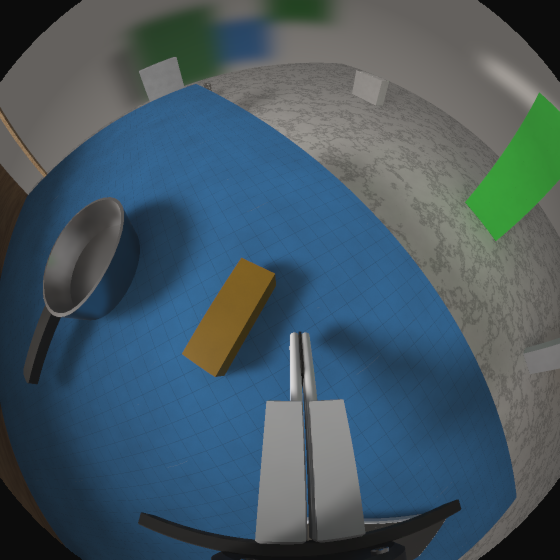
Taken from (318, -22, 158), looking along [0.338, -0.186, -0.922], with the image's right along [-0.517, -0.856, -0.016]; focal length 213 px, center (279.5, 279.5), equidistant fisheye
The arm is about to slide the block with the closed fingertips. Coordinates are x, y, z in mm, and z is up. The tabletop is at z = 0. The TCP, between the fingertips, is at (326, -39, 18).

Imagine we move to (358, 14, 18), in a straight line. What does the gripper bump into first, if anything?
The block

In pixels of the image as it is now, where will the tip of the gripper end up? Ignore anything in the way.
(208, 338)
